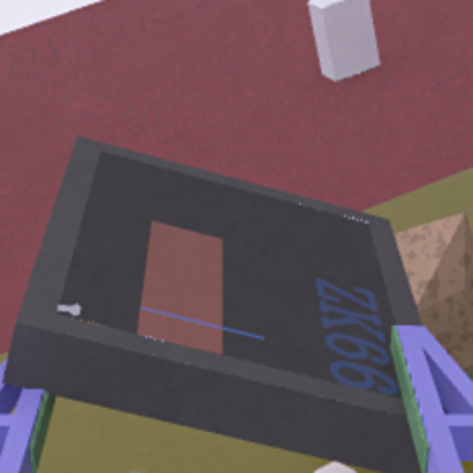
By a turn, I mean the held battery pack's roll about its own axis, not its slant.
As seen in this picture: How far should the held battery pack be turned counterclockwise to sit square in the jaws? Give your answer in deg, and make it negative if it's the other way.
16
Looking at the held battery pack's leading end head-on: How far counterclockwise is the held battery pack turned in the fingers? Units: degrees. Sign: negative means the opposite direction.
16
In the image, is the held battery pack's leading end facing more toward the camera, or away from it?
Away
